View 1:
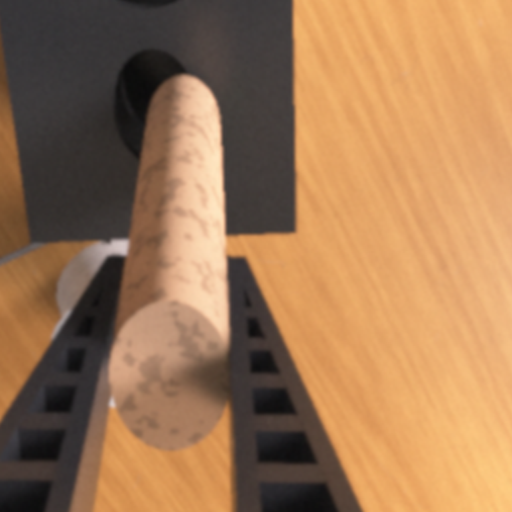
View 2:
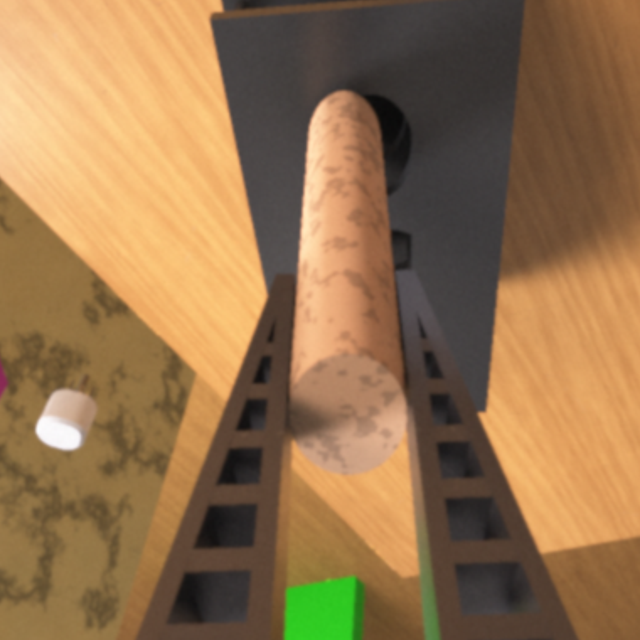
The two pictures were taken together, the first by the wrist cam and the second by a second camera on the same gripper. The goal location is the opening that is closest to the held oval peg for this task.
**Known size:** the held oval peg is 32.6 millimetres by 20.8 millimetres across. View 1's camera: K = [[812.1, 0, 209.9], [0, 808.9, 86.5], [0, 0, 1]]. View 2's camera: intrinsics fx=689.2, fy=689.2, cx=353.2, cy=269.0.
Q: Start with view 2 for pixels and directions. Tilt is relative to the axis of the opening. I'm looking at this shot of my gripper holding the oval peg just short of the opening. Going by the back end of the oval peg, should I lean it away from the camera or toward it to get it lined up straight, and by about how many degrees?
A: Away from the camera, 3°
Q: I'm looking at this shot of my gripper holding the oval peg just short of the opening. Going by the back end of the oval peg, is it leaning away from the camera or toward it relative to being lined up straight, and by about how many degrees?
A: Toward the camera, 3°
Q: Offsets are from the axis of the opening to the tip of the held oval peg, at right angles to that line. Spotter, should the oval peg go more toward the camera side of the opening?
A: No
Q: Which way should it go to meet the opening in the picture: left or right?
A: Right
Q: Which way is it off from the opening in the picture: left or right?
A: Left
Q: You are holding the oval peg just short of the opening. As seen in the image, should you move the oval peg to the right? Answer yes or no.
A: Yes
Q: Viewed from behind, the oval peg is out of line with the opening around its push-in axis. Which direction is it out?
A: Clockwise
